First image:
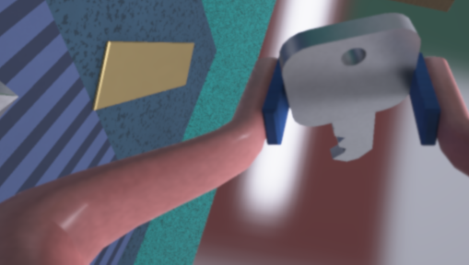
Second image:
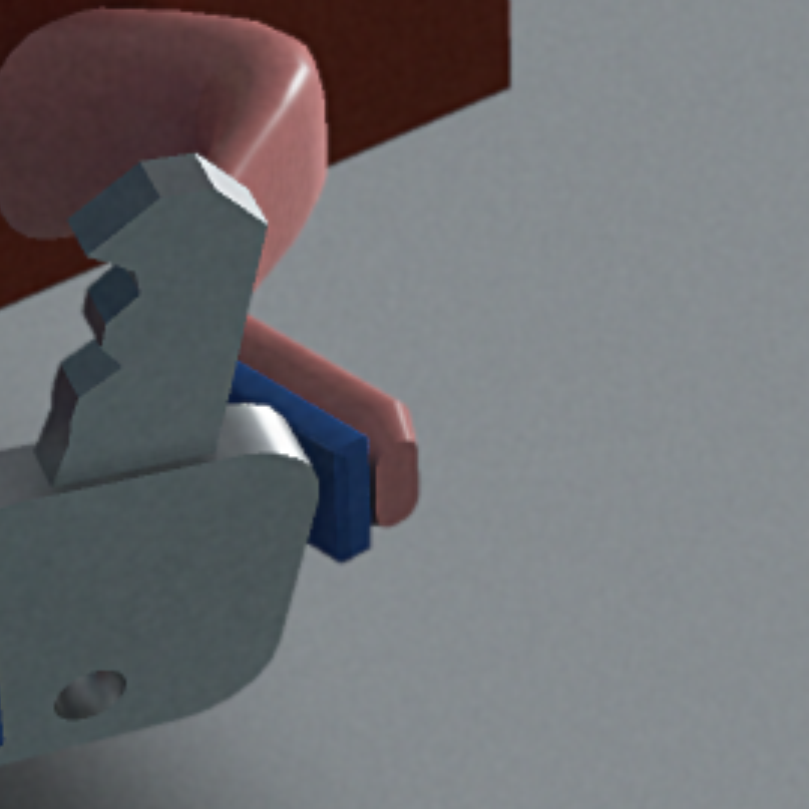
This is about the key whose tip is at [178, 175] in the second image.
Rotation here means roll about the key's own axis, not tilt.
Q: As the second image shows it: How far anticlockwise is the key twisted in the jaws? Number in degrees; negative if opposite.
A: -15.8
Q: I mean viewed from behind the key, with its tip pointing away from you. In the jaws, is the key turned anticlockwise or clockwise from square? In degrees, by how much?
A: anticlockwise, 15.8°
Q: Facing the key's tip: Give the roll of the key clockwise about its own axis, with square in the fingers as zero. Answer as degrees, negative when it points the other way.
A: 15.8
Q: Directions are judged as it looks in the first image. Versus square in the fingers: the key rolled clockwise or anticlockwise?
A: anticlockwise
